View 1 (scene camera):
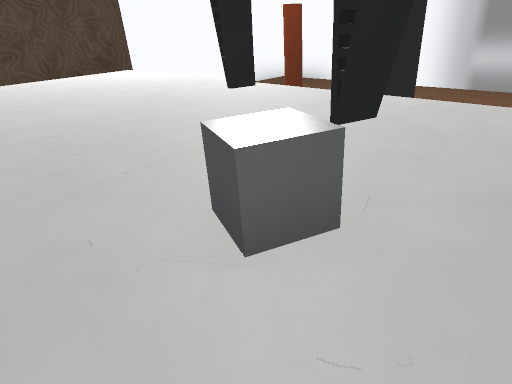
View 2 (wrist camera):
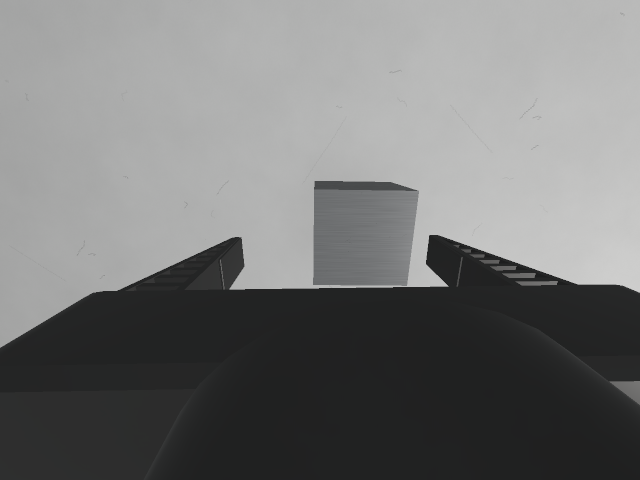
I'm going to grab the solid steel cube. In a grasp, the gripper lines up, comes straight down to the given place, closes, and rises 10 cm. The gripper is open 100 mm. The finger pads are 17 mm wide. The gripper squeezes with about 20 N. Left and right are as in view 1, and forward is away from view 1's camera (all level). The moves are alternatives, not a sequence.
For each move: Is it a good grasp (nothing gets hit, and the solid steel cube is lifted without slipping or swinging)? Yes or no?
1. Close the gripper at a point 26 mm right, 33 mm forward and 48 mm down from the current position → No
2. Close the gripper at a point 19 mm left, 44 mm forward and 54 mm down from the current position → No
